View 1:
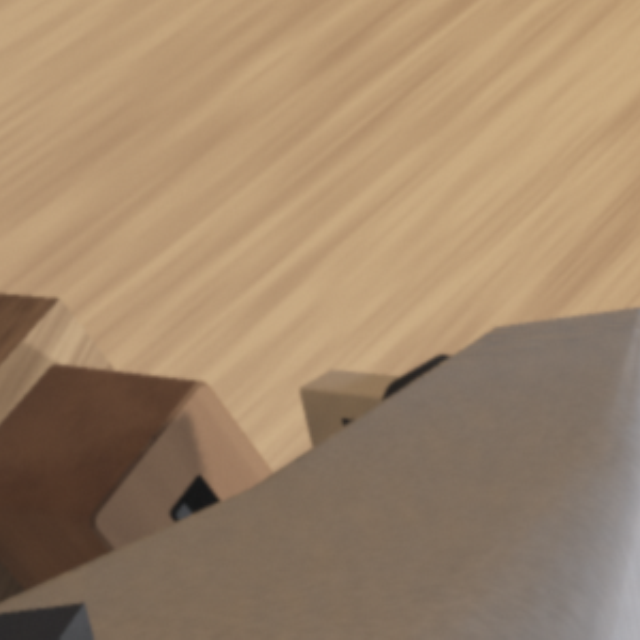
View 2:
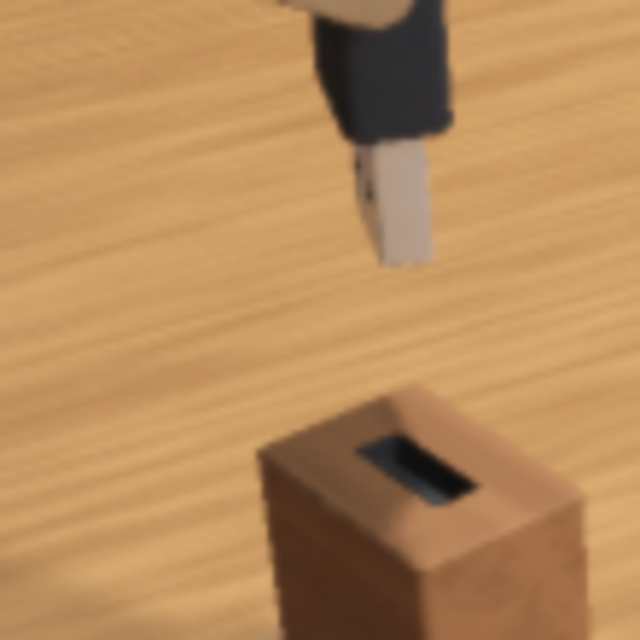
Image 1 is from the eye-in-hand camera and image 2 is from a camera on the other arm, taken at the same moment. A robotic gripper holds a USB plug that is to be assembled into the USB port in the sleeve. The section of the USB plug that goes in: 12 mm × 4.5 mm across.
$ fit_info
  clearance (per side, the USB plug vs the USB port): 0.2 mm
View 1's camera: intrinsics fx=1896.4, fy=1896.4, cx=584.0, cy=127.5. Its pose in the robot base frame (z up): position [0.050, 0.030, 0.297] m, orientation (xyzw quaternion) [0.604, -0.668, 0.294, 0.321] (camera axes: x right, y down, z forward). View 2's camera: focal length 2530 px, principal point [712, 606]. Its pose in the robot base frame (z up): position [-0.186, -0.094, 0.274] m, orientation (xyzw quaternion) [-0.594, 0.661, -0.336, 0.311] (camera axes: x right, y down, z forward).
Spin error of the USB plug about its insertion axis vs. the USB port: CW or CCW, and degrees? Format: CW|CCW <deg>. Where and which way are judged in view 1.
CW 24

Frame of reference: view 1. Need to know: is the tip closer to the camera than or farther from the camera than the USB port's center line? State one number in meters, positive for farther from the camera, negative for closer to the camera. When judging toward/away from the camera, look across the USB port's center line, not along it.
-0.0044

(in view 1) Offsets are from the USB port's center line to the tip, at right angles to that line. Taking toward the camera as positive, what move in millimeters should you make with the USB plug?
-4.4 mm
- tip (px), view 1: [328, 440]
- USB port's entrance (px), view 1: [217, 536]
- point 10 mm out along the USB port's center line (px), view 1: [289, 550]
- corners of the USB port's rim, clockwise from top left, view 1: [199, 472], [264, 557], [235, 598], [167, 513]
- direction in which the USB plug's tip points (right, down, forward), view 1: [-0.79, 0.01, 0.61]
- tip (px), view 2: [394, 235]
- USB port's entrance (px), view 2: [417, 468]
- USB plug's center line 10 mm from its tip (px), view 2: [385, 127]
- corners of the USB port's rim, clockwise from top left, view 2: [352, 450], [399, 430], [484, 487], [436, 509]
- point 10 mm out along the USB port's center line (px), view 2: [407, 368]
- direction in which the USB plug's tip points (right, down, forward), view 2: [0.00, 0.82, 0.58]
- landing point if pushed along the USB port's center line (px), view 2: [410, 403]
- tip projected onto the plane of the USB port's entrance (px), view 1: [203, 423]

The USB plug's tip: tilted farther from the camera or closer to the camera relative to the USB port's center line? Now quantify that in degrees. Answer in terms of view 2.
0°
